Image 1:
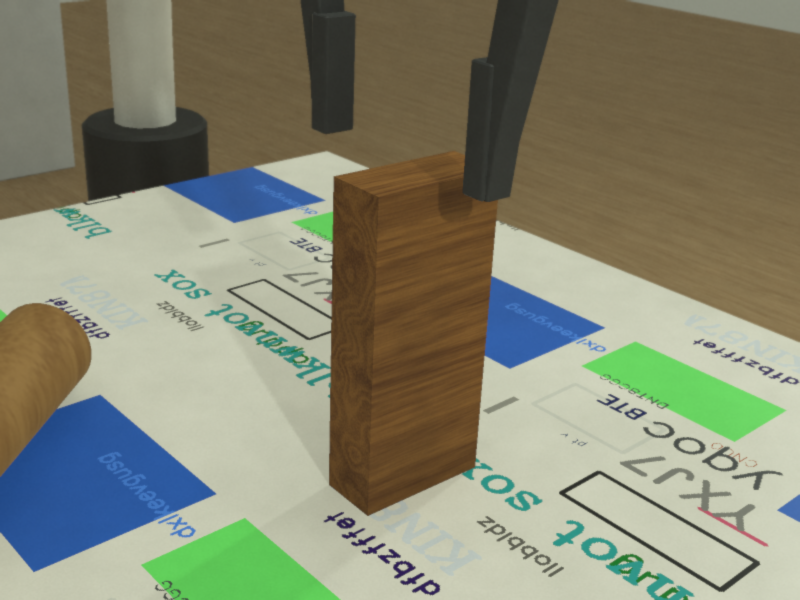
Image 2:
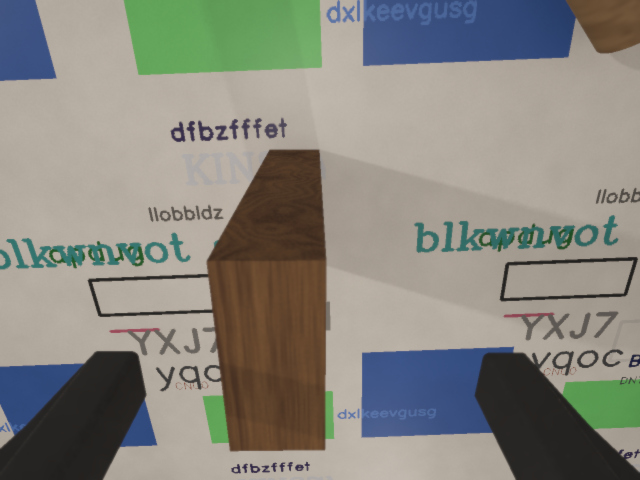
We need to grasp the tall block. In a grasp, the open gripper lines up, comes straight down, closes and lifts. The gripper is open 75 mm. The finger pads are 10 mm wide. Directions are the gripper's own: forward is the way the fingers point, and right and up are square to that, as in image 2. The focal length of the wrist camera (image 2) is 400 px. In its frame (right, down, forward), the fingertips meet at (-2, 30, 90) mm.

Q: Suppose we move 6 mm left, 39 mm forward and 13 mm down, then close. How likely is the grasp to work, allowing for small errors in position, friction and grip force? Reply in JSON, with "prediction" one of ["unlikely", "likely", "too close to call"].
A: {"prediction": "likely"}

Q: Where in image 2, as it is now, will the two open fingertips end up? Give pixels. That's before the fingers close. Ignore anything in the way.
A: (178, 321) and (408, 323)
